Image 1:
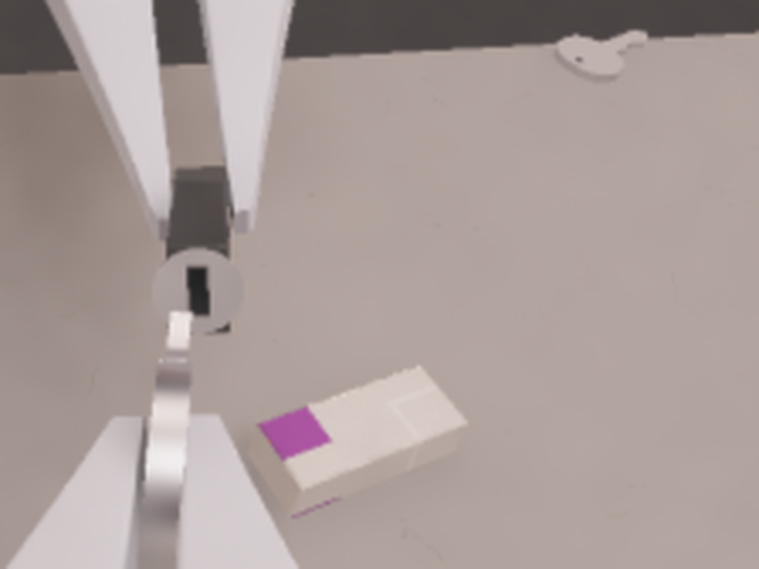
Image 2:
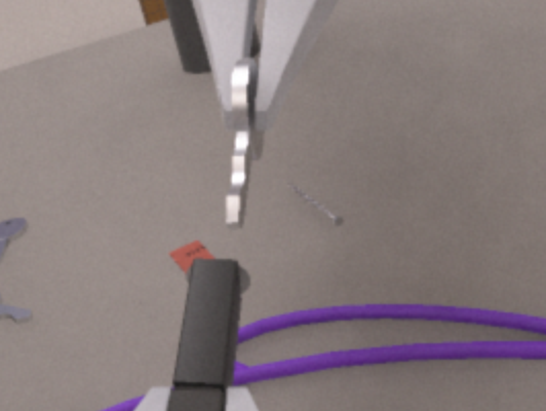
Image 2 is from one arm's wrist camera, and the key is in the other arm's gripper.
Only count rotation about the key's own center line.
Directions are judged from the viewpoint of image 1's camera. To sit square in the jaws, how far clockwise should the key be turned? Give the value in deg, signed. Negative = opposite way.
-6.5
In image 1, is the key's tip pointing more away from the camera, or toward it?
Away
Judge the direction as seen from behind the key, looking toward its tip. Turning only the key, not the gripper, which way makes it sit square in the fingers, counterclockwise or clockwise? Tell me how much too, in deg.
Counterclockwise, 6.5°
